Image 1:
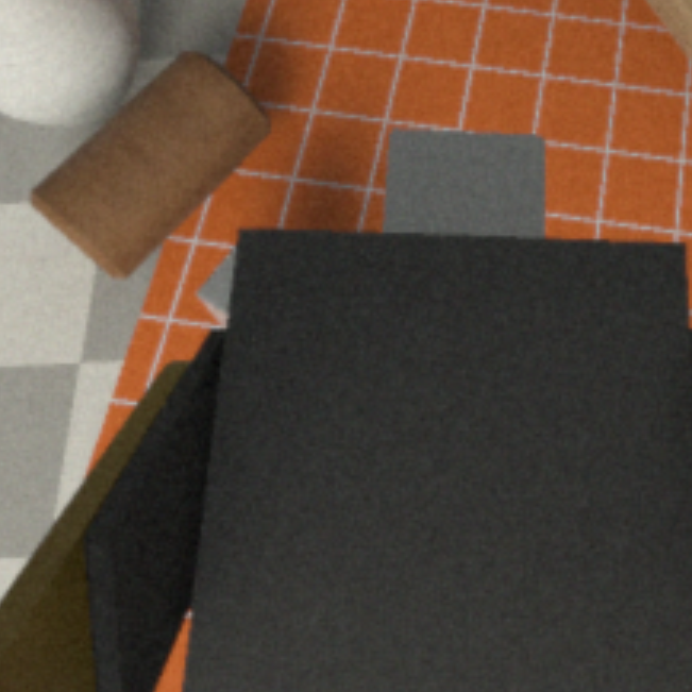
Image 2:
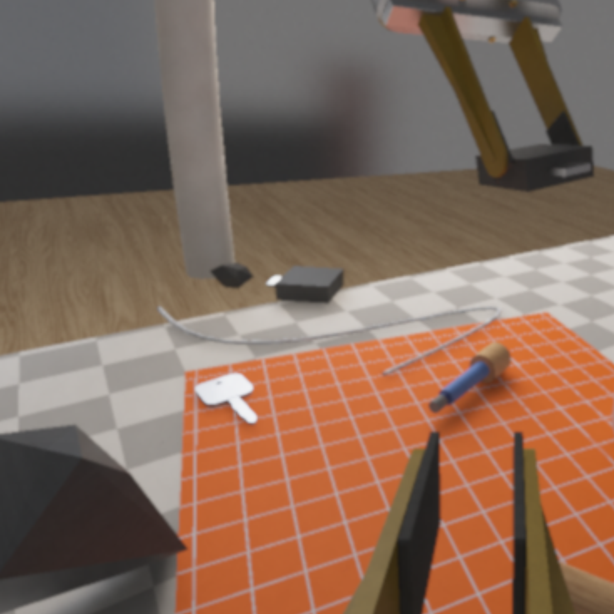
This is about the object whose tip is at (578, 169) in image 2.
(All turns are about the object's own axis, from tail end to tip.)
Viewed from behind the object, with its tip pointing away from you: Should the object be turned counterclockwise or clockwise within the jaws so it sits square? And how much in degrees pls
7 degrees counterclockwise

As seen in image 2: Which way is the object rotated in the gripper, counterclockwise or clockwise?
counterclockwise

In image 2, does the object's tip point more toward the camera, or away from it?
toward
